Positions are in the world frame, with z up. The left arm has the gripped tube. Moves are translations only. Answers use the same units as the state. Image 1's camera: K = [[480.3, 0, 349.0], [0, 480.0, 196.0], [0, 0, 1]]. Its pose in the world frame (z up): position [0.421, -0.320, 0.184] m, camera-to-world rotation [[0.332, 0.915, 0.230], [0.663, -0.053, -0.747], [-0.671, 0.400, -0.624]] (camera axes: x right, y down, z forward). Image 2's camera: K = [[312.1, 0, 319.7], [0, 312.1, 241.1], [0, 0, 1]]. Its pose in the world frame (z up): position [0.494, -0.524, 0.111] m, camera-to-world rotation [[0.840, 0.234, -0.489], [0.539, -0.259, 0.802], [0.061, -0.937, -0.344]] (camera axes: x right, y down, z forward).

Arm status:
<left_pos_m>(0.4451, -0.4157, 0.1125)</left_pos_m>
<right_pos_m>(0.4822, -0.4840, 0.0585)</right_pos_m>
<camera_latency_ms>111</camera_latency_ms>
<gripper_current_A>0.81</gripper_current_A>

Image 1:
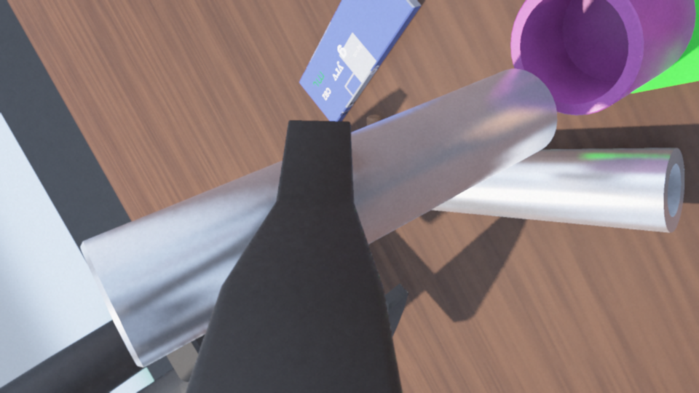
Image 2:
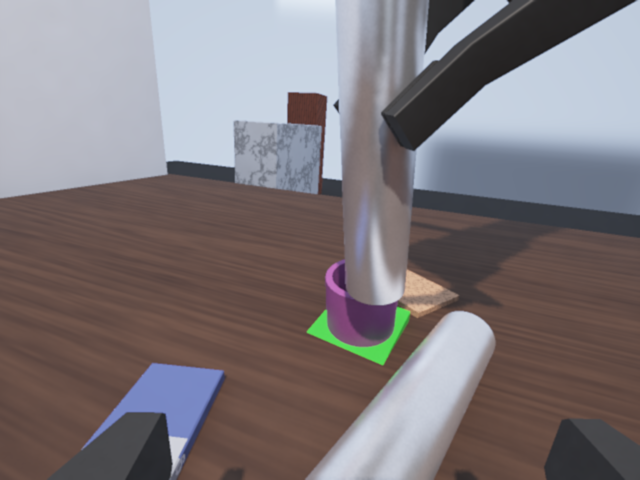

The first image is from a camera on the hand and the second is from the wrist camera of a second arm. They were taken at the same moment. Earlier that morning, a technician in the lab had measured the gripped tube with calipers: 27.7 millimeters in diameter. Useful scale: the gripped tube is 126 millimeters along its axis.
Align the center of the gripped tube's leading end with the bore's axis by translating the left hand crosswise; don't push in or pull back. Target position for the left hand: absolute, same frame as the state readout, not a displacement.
(0.4312, -0.4002, 0.1152)
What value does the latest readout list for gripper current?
0.81 A
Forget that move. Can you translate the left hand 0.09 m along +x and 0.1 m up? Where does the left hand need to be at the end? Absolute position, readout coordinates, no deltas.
(0.5351, -0.4157, 0.2125)
